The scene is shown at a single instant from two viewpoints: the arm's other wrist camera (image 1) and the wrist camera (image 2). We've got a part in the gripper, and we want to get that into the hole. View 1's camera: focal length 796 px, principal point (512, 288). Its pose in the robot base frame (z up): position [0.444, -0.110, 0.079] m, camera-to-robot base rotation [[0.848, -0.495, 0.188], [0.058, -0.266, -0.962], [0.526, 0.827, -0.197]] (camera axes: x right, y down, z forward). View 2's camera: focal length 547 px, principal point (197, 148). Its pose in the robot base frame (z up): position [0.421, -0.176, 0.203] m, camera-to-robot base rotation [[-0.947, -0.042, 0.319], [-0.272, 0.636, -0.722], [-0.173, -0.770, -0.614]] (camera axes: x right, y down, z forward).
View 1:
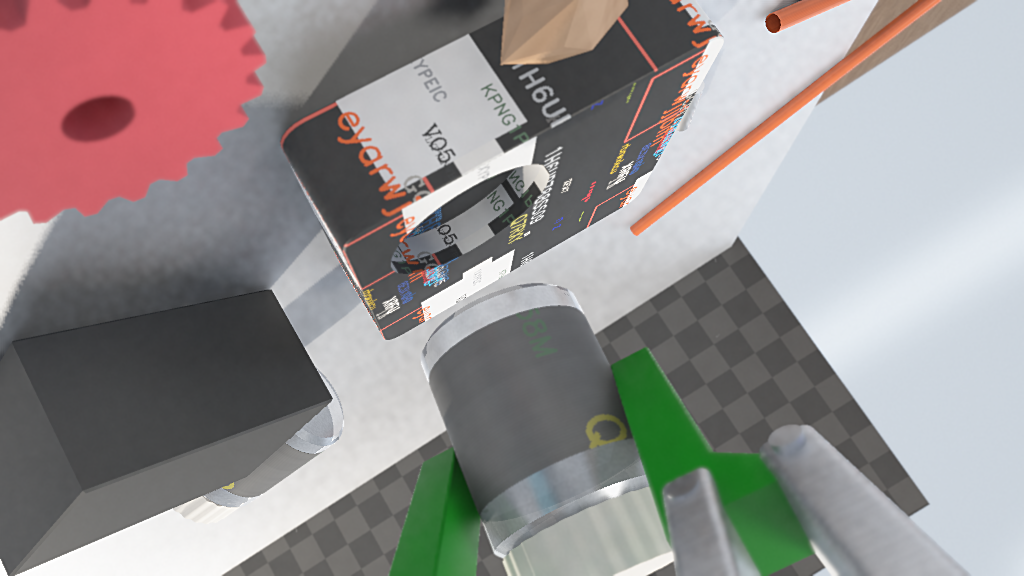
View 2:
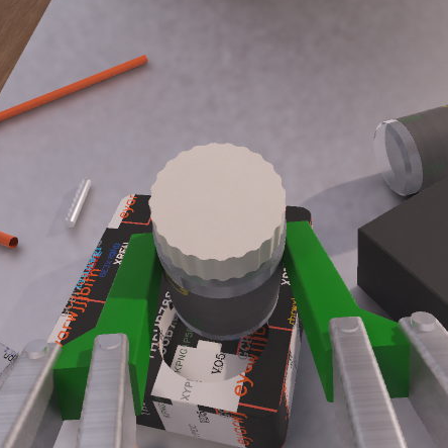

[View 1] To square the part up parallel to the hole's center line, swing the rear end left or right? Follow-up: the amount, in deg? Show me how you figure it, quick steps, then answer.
Leading end at (496, 325)
50 mm back along its center line: (591, 539)
If it were straight, that would be at (620, 524)
The difference has a component of 30.4 px left
At about 4.93 px/mm, that's 30.4 / 4.93 = 6.2 mm
Its rear end leans asin(6.2 / 50) = 7° that way, so its leading end points right
=> 7° right

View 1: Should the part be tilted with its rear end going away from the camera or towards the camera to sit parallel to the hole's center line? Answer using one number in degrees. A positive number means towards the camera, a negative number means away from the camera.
-14

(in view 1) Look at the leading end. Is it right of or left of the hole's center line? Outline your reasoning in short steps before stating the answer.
Leading end at (496, 325), hole at (471, 221)
Gap along the axis ≈ 23.3 mm
Pushed straight in, it lands at (443, 240)
Its miss has a component of 34.0 px left
Scale that way ≈ 4.38 px/mm
Offset = 34.0 / 4.38 = 7.8 mm
=> Left

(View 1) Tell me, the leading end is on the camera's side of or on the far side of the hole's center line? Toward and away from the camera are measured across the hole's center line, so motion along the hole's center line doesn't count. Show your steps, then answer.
View 1: leading end at (496, 325), hole at (471, 221)
View 2: leading end at (224, 287), hole at (212, 328)
Let g be the gap along the axis, d the offset away from view 1's camera, and s the offset to the right in view 1
s ≈ -7.8 mm
In view 1 it looks 22.4 mm out along the axis: 0.96 g + 0.29 d + 0.01 s = 22.4
In view 2 it looks 11.6 mm out along the axis: 0.56 g + 0.79 d + 0.26 s = 11.6
Solving: g = 23.2 mm, d = 0.8 mm
=> Far side
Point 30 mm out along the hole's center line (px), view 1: (542, 332)
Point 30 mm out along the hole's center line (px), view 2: (198, 277)
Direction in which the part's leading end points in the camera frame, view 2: [0.07, 0.60, 0.80]
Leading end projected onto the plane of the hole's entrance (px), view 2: (233, 326)

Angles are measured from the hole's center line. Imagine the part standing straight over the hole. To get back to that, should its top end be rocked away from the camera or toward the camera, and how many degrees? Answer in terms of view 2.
Away from the camera, 16 degrees.

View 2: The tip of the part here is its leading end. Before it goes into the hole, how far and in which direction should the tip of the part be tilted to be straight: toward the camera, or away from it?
16° toward the camera
